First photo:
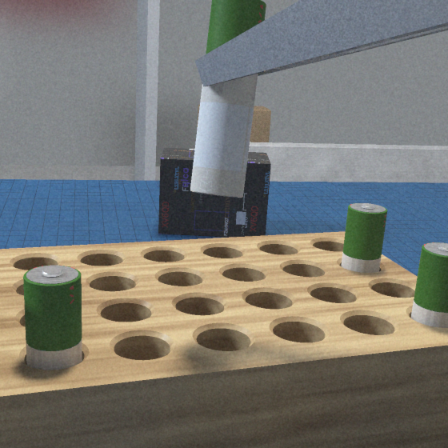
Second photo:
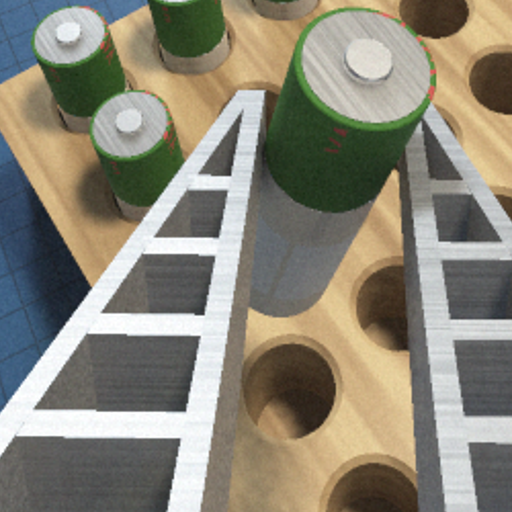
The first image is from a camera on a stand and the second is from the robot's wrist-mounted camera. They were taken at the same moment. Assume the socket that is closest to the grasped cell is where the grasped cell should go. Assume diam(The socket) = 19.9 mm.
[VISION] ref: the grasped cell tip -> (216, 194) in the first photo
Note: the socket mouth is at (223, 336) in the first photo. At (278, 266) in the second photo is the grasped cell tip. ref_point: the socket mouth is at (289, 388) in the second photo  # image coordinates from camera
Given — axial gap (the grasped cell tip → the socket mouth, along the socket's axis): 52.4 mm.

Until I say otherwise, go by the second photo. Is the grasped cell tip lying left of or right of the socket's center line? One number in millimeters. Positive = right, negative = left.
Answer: 1.9
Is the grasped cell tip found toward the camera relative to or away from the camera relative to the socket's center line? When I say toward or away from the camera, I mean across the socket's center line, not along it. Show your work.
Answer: The second photo: bottom at (278, 266), socket at (289, 388)
The first photo: bottom at (216, 194), socket at (223, 336)
Let g be the gap along the axis, d the offset away from the second photo's camera, and s the offset to the right in the second photo
s ≈ 1.9 mm
In the second photo it looks 19.7 mm out along the axis: 0.27 g + 0.96 d - 0.01 s = 19.7
In the first photo it looks 48.0 mm out along the axis: 0.9 g + 0.03 d + 0.44 s = 48.0
Solving: g = 52.2 mm, d = 5.9 mm
Answer: Away
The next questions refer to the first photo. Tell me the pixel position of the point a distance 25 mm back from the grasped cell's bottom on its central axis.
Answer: (225, 121)
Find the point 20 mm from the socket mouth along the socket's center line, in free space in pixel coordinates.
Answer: (227, 285)
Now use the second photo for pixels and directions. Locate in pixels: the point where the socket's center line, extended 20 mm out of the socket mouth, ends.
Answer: (284, 359)
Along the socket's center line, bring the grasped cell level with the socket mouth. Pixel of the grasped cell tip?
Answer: (293, 359)
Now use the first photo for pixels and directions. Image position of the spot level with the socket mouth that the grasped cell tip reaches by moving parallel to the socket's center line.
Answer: (208, 332)
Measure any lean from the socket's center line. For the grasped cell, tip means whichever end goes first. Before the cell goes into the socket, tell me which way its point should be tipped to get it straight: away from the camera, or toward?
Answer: Away
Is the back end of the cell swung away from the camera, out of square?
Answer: Yes
